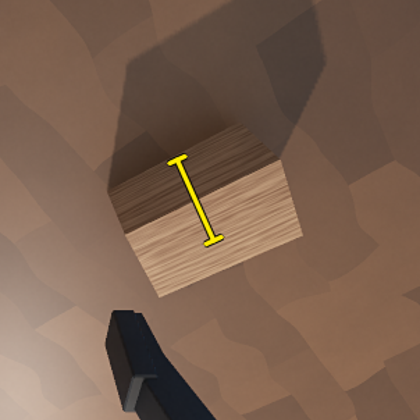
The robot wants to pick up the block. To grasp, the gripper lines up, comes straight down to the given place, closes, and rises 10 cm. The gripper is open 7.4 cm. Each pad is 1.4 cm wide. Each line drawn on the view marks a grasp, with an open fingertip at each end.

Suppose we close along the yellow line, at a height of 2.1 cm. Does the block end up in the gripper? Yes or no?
Yes
